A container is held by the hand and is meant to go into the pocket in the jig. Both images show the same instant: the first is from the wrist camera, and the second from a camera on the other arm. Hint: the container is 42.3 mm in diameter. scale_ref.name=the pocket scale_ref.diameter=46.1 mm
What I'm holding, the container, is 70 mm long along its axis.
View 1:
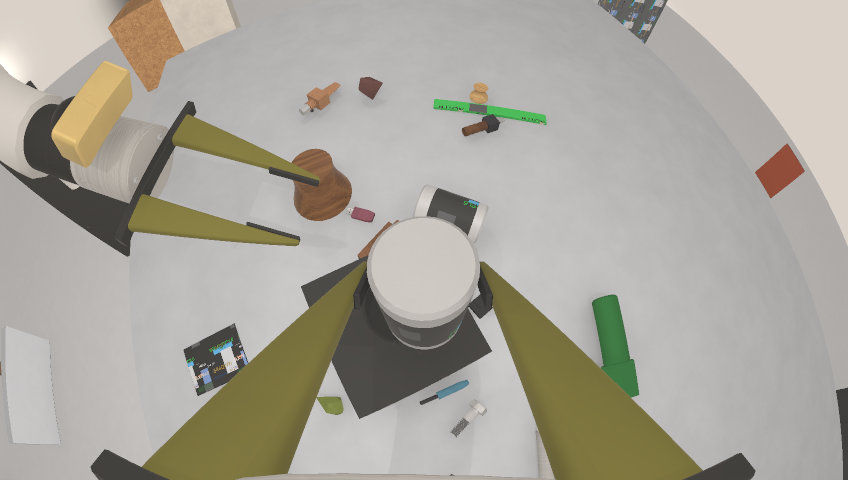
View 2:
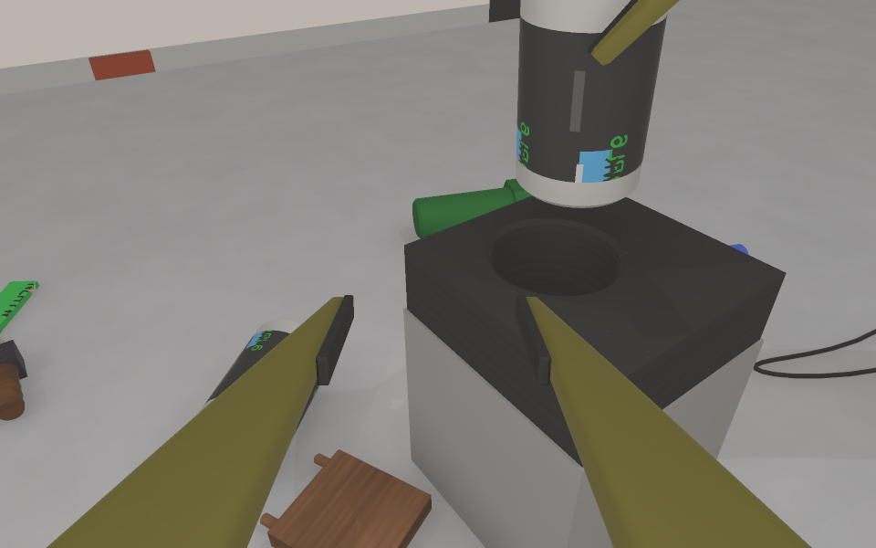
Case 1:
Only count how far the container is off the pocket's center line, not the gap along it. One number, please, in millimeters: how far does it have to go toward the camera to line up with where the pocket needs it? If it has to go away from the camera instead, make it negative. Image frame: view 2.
+16.8 mm
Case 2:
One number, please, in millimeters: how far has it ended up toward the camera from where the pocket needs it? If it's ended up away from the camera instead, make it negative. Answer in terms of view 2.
-16.8 mm
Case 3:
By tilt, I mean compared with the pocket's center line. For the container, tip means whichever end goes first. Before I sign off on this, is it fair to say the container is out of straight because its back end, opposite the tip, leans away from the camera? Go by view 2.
No
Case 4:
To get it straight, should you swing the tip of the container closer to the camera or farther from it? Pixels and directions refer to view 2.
closer
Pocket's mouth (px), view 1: x=400, y=304
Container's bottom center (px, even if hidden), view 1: x=424, y=312
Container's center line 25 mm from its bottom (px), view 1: x=424, y=299
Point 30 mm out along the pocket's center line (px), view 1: x=398, y=291
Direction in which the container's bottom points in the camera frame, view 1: [0.00, 0.44, 0.90]
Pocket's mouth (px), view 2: x=555, y=253
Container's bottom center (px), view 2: x=576, y=179
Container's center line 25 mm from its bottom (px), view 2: x=582, y=111
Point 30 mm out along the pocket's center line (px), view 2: x=564, y=175
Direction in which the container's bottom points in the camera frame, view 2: [0.05, 0.79, 0.61]
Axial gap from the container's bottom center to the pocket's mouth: 0.0208 m
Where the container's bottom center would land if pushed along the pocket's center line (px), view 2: x=569, y=230
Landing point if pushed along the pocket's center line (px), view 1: x=423, y=319
